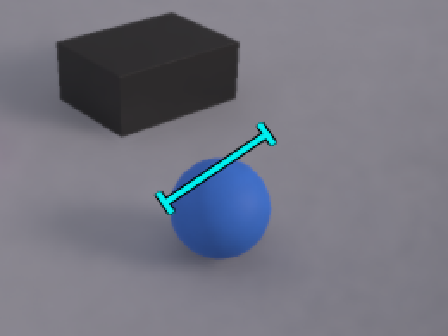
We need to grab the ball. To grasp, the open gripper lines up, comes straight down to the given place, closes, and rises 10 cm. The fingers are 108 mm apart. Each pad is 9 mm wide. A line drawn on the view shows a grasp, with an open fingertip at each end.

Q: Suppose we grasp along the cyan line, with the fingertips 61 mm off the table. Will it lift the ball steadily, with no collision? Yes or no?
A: No
